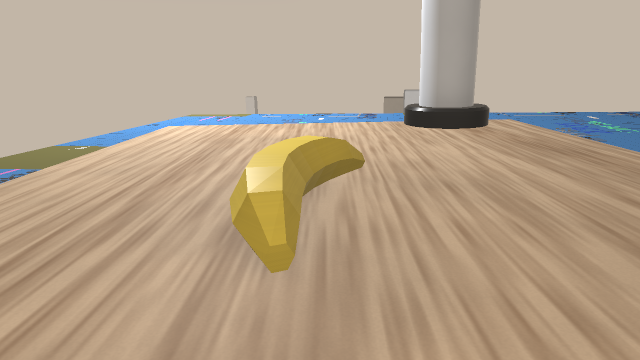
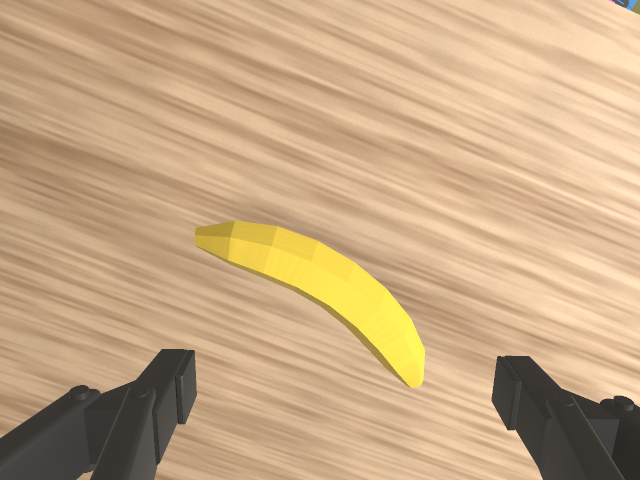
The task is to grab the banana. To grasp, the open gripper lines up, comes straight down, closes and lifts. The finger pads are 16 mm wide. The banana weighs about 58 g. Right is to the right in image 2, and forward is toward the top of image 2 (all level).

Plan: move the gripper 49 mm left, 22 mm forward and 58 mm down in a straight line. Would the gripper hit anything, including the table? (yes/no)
no
